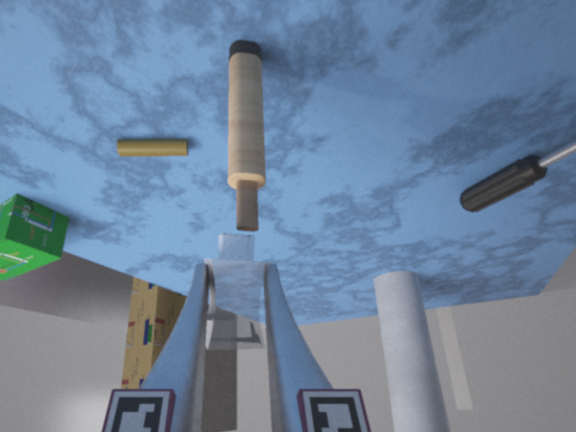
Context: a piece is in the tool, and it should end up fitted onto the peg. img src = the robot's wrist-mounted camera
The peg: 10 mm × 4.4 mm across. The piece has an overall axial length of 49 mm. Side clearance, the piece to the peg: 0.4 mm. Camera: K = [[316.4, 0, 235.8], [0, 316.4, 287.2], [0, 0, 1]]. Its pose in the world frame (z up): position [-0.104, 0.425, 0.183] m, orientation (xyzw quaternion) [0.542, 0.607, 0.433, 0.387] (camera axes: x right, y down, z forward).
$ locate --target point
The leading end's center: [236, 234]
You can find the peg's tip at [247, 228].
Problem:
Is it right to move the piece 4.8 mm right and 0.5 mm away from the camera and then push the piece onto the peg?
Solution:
No. Tilt the piece's back end 3° right and 24° toward the camera, pivoting on its leading end. Turn it 8° counterclockwise, as seen from its back end. Then make that move, and push it straight on.

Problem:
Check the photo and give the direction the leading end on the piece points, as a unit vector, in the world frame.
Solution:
[-0.40, 0.00, -0.91]

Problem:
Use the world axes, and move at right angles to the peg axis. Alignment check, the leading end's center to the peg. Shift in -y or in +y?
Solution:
+y

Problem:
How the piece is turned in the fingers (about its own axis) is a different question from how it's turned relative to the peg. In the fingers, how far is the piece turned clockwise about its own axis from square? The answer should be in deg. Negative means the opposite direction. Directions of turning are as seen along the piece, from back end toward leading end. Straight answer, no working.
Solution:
14

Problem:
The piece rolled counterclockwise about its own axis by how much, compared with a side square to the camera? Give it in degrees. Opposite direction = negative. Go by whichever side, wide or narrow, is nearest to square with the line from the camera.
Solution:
-14

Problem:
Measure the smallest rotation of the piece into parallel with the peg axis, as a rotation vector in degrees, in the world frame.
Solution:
[0, -24, 0]
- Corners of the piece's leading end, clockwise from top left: [218, 234], [222, 233], [255, 235], [249, 236]
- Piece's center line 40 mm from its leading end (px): [232, 324]
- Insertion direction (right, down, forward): [0.00, -0.95, 0.33]
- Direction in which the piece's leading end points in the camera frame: [0.05, -1.00, -0.08]
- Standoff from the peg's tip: 3.3 mm
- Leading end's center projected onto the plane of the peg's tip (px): [236, 228]
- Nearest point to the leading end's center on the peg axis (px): [247, 235]
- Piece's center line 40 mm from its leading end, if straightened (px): [236, 324]
